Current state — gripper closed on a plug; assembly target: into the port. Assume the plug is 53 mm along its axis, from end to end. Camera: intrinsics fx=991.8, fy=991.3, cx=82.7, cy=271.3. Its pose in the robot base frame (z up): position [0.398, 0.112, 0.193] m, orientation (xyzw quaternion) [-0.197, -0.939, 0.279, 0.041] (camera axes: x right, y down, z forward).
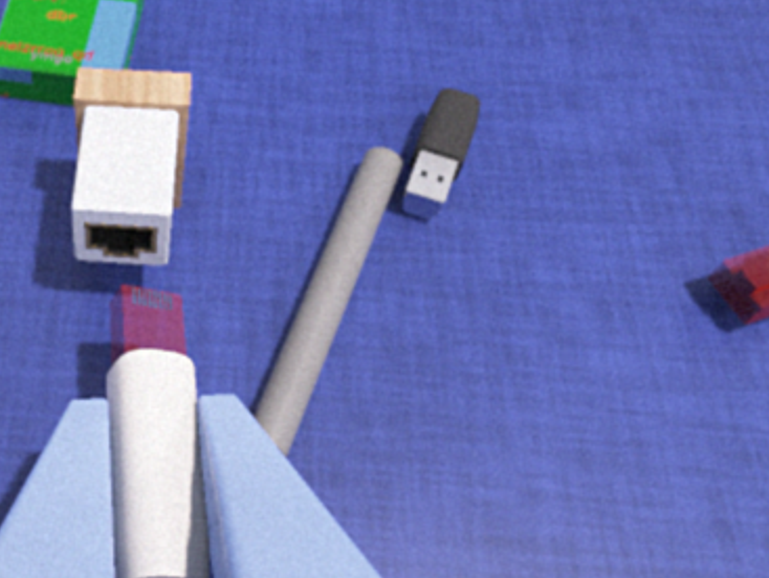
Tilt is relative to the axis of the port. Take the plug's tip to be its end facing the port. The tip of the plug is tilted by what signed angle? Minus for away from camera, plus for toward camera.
-2°
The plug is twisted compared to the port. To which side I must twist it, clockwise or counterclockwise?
Counterclockwise
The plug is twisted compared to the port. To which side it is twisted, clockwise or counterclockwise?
Clockwise
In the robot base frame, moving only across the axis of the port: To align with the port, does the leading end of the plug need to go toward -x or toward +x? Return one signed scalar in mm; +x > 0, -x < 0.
4.8
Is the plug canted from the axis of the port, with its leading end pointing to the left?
yes
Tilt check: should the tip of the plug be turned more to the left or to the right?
right
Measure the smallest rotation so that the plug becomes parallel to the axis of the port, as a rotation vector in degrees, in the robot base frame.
[-2, 1, -7]
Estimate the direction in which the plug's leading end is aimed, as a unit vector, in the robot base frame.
[-0.38, -0.93, -0.03]
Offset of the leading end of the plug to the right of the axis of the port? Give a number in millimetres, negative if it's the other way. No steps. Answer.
5.5
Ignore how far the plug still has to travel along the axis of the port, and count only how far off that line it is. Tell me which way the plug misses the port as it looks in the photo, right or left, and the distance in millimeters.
Right, 5.5 millimeters
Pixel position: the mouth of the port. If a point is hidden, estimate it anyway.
[120, 238]
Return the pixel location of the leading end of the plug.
[145, 298]
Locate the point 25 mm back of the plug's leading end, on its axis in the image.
[152, 421]
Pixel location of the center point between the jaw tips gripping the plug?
[152, 428]
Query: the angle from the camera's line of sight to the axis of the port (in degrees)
55°
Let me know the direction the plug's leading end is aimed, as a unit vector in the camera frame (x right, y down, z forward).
[-0.02, -0.82, 0.57]
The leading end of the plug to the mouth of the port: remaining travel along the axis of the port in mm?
12.3 mm
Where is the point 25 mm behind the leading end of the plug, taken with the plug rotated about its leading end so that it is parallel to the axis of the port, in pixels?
[134, 423]
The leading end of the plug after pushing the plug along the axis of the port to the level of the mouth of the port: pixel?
[149, 243]
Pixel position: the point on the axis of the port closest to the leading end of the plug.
[115, 293]
